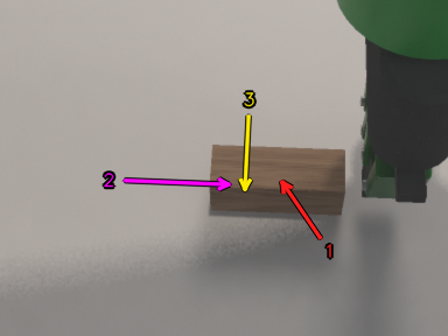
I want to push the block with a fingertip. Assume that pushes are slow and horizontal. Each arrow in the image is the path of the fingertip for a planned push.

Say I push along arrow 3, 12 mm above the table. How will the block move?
It slides, and turns counterclockwise by about 45° (seen from above).

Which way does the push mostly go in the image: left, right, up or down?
down
